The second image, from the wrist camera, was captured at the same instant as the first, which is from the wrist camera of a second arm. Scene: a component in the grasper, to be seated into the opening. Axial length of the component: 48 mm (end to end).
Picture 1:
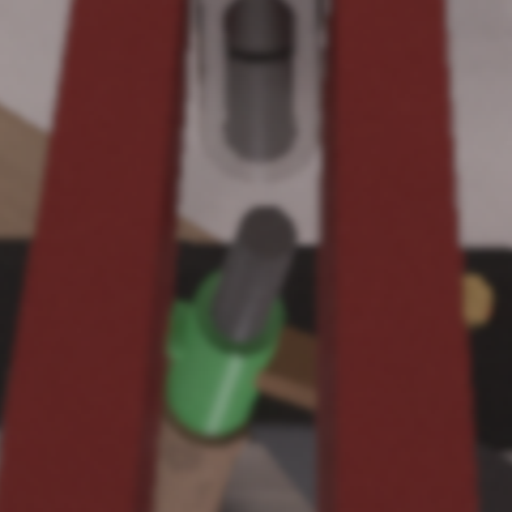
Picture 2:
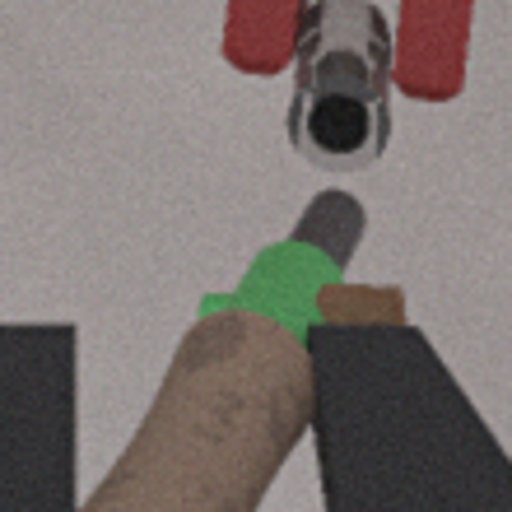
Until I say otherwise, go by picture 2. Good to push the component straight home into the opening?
No. Tilt the component's rear end 11 degrees right, pivoting on its tip. Shift the component 1.6 mm closer to the camera. Then guide it straight in.
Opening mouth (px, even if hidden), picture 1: [260, 129]
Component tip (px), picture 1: [268, 231]
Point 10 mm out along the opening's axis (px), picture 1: [261, 213]
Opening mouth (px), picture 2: [338, 124]
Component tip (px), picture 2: [337, 217]
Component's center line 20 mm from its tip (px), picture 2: [265, 344]
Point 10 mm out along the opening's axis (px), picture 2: [335, 171]
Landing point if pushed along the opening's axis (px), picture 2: [341, 143]
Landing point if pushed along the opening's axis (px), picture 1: [267, 110]

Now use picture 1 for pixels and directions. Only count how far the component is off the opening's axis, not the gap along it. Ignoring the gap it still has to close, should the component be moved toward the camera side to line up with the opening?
Yes

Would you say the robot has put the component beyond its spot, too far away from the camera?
Yes
